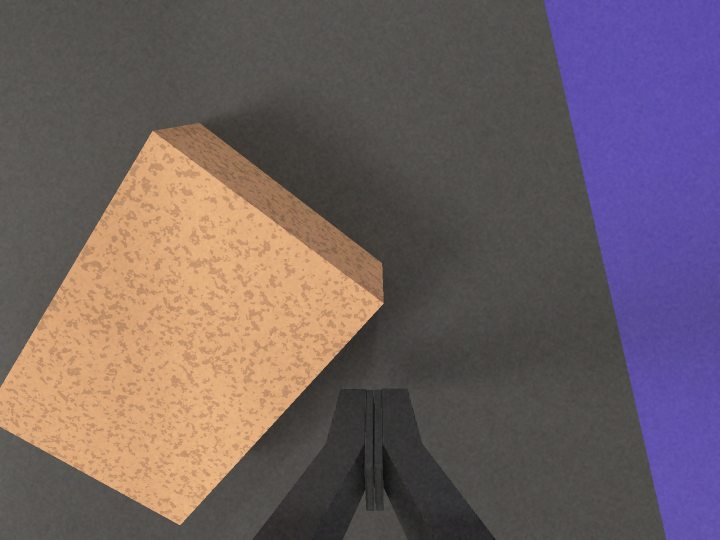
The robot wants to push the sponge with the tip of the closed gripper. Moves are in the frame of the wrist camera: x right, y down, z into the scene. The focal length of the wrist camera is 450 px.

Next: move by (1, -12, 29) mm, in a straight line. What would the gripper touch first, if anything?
The table
